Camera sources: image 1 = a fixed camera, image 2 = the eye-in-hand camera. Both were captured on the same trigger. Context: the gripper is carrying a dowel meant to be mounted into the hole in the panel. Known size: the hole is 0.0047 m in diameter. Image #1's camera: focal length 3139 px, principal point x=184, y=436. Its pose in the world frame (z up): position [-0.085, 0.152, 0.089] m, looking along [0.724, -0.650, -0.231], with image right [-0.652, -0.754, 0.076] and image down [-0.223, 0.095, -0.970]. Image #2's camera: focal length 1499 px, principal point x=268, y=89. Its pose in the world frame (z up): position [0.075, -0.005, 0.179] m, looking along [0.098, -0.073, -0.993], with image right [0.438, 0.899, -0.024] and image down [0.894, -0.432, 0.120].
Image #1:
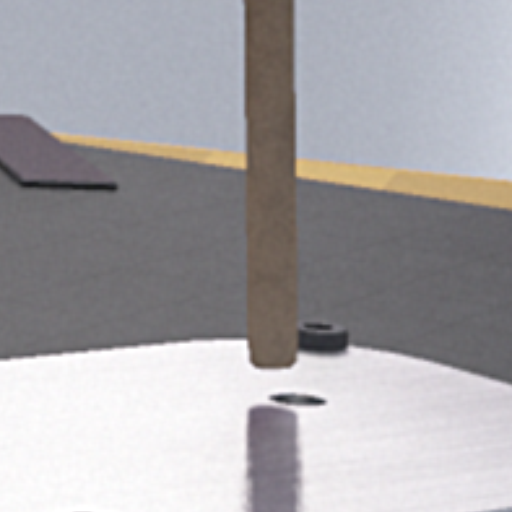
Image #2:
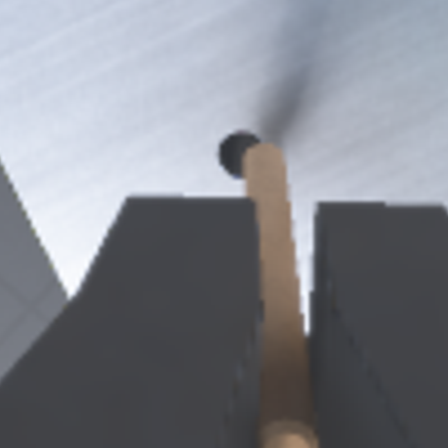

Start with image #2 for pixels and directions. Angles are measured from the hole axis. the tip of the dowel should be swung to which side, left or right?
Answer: right

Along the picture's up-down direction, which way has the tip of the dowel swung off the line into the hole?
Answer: Upward

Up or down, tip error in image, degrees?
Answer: Up 9°

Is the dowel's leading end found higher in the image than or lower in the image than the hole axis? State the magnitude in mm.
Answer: Lower, 0.2 mm
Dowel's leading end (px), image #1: x=273, y=368
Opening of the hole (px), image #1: x=297, y=399
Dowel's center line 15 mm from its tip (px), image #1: x=271, y=182
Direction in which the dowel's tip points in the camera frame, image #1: [0.01, 1.00, 0.10]
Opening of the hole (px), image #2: x=241, y=155
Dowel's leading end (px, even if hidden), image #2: x=264, y=161
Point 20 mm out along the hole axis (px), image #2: x=231, y=193
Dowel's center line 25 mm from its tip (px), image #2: x=271, y=259
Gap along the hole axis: 2.5 mm
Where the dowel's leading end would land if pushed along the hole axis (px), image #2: x=264, y=156
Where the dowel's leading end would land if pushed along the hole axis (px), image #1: x=270, y=398

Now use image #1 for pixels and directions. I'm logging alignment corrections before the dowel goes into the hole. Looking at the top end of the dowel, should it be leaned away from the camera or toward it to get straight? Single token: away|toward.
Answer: toward

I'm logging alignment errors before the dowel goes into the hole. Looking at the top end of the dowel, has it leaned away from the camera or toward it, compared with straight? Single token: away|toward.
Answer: away
